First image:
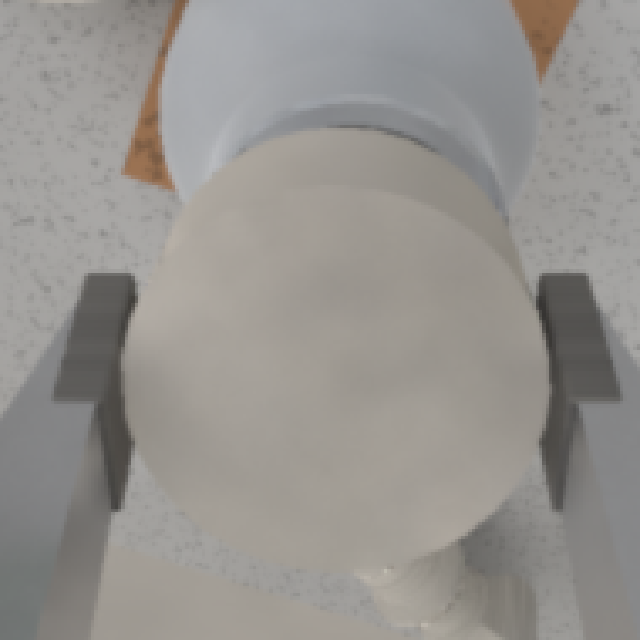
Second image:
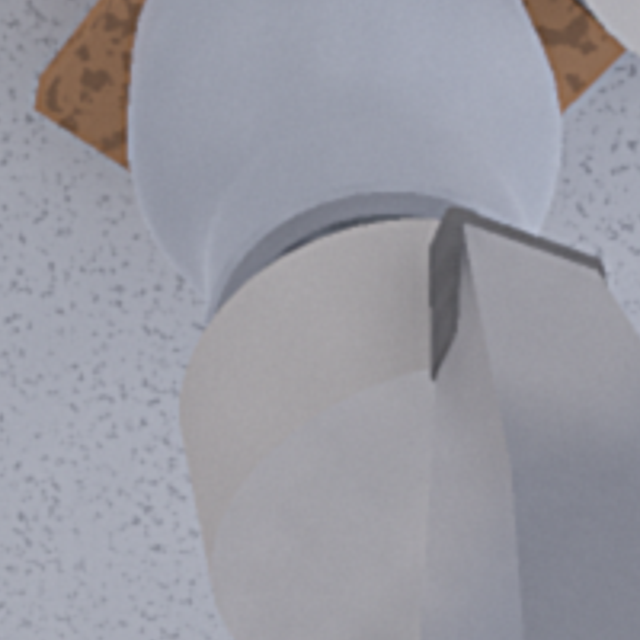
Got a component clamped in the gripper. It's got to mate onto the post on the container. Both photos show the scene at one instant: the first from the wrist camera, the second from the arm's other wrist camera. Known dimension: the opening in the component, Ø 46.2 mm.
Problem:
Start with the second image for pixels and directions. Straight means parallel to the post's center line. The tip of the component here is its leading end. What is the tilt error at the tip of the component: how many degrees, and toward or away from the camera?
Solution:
2° toward the camera
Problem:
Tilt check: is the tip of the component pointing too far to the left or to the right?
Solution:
left
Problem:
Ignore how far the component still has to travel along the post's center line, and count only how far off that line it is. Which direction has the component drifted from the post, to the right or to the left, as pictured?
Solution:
It has drifted to the left.
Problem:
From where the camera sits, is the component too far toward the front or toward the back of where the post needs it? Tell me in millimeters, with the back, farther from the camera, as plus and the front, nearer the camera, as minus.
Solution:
-3 mm
